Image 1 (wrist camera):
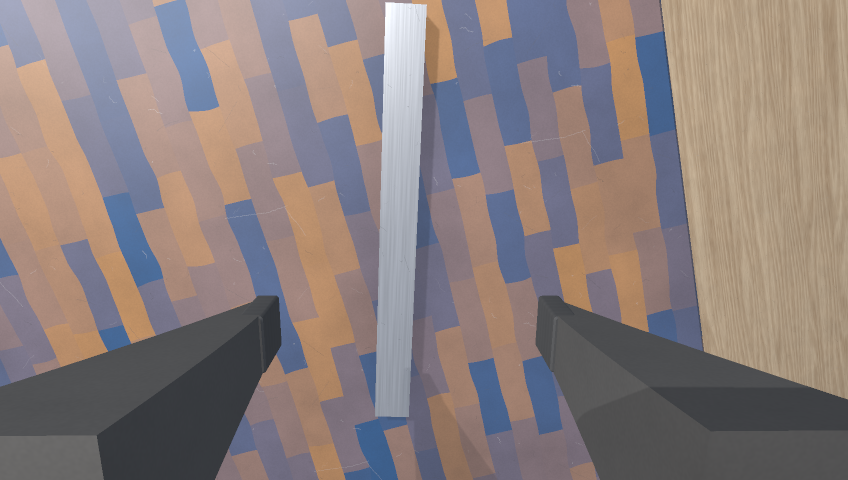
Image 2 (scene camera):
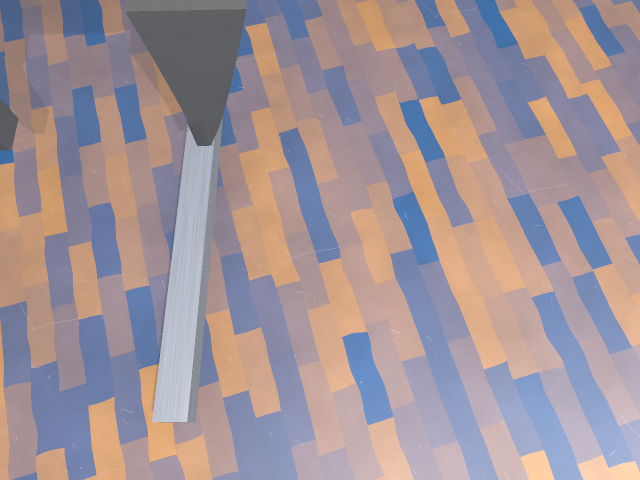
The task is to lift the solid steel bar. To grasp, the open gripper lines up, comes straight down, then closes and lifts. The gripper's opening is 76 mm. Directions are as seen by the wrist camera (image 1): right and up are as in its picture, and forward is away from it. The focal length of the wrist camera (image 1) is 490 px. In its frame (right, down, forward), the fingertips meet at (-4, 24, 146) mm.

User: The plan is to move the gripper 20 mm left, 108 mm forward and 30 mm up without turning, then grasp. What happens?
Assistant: The fingers miss it, and close on air.

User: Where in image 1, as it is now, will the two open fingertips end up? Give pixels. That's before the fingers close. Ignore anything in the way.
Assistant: (303, 228) and (450, 229)

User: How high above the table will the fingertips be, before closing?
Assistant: 25 mm

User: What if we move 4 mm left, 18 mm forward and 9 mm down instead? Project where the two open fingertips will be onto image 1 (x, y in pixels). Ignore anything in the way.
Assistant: (284, 339) and (511, 339)

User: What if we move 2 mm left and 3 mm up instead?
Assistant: (275, 309) and (531, 309)

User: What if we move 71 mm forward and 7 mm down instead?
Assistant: (327, 309) and (499, 309)

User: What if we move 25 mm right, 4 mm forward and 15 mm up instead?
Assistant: (367, 268) and (614, 269)
